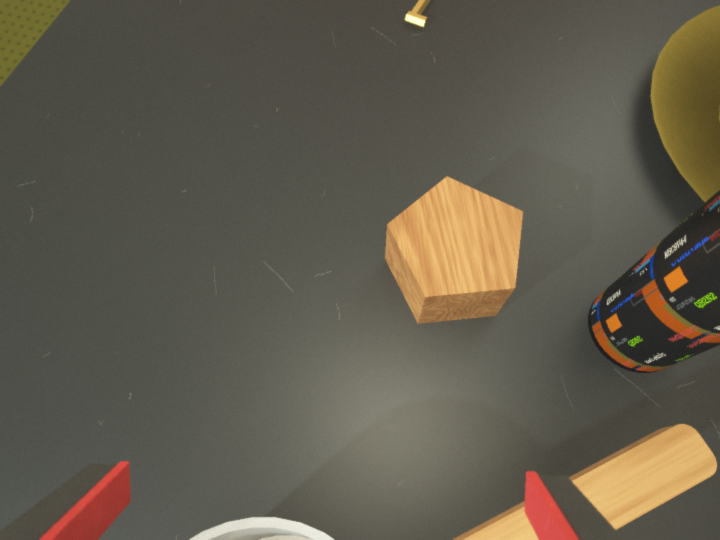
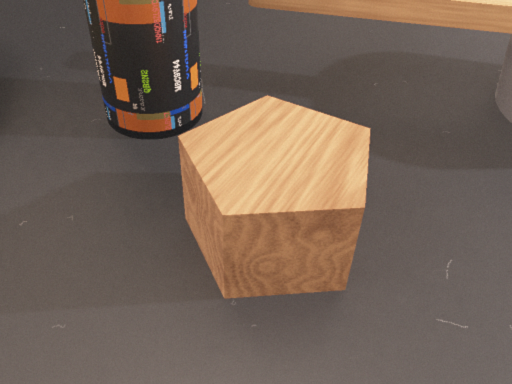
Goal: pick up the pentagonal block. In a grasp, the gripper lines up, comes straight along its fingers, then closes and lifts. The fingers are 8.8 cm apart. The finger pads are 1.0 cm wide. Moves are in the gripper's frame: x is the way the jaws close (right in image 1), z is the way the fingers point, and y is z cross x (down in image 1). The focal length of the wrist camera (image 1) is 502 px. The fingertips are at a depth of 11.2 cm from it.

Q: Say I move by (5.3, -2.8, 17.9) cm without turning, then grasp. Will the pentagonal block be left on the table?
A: No

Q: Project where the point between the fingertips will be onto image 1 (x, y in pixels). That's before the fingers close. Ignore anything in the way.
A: (448, 274)

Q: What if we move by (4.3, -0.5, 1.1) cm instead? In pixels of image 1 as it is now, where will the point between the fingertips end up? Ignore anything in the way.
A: (507, 444)

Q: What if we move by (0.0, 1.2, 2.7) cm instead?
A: (334, 474)
